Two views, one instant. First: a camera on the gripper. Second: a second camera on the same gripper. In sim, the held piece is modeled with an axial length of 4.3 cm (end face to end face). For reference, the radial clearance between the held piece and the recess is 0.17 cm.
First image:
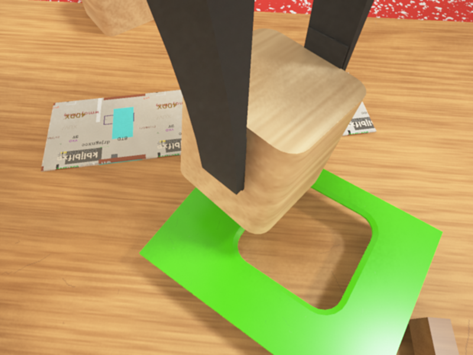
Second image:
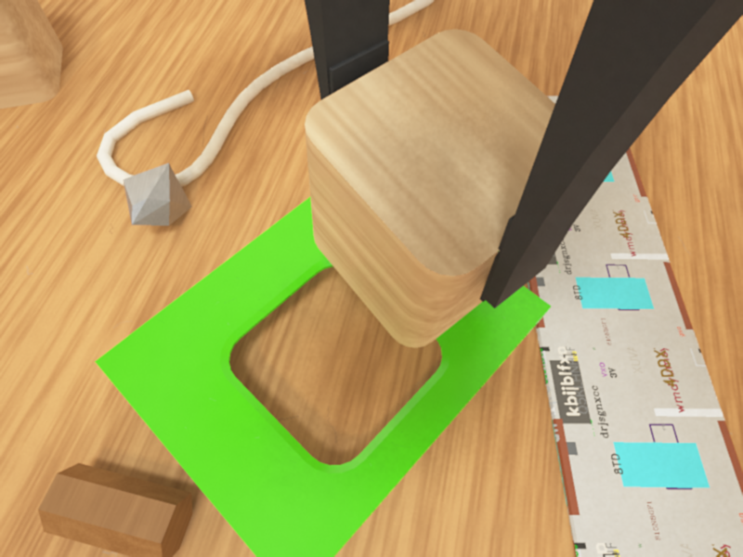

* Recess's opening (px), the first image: (306, 236)
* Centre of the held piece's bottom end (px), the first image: (250, 170)
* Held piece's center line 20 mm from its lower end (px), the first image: (261, 135)
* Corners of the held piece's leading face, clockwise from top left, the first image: (173, 167), (245, 116), (323, 173), (258, 241)
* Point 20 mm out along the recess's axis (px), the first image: (316, 215)
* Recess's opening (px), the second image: (335, 352)
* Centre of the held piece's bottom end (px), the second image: (419, 244)
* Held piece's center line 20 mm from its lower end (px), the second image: (432, 203)
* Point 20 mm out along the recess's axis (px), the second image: (331, 318)
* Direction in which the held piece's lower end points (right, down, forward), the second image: [-0.05, 0.40, 0.91]
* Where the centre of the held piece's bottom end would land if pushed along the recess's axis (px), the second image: (413, 287)
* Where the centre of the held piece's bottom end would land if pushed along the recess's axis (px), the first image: (248, 196)
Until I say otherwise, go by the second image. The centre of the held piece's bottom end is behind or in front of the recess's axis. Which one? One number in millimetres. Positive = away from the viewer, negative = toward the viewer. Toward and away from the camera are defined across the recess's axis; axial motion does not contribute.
21
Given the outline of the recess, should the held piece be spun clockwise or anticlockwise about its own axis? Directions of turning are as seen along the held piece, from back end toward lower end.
Anticlockwise
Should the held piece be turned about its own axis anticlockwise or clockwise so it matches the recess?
Anticlockwise
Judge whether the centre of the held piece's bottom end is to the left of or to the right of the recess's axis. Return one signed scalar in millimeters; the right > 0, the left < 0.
21
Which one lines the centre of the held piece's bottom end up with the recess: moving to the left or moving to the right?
Left
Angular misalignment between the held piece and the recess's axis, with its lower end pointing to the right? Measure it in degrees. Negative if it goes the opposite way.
-3
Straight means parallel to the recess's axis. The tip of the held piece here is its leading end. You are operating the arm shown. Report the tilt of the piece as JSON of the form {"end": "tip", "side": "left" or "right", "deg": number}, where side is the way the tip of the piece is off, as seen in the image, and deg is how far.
{"end": "tip", "side": "left", "deg": 3}
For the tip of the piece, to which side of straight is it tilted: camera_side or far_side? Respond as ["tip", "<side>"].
["tip", "far_side"]
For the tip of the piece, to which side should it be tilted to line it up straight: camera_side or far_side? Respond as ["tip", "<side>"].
["tip", "camera_side"]
